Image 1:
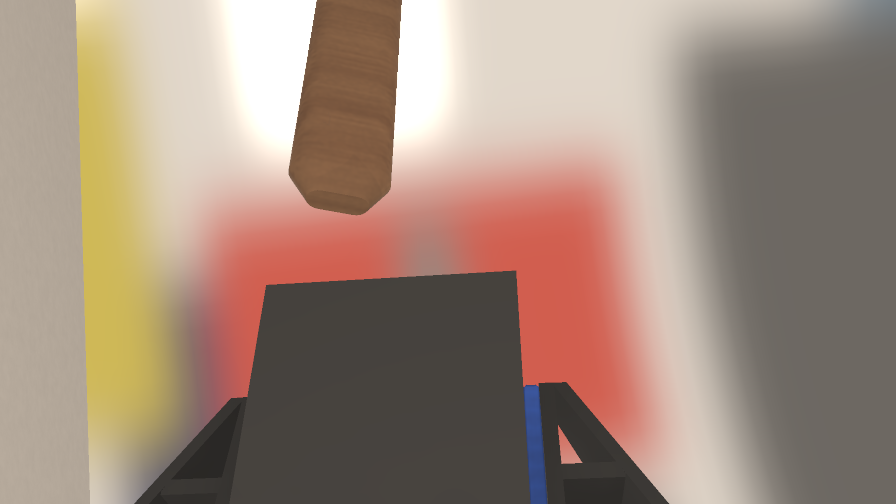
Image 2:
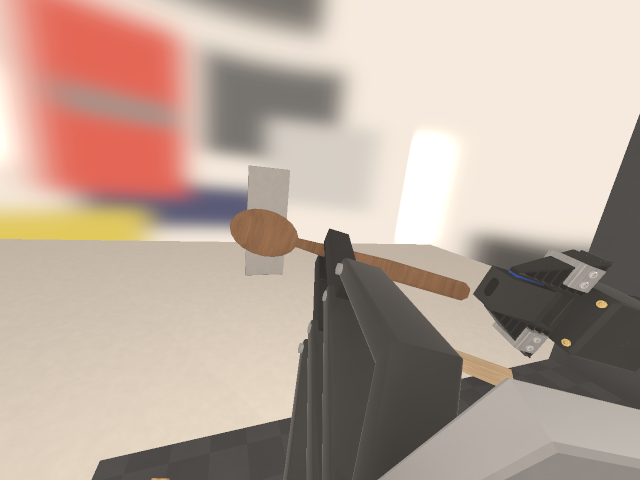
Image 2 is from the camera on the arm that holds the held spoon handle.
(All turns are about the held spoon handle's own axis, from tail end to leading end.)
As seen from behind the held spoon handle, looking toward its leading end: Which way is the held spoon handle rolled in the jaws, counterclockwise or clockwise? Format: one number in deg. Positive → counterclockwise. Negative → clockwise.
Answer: +29

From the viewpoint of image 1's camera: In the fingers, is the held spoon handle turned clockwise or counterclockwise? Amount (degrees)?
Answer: clockwise, 29°

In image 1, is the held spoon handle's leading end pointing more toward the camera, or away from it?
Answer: toward

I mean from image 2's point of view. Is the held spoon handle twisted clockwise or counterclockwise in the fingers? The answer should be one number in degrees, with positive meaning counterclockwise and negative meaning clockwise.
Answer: +29

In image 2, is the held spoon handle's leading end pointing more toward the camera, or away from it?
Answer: away
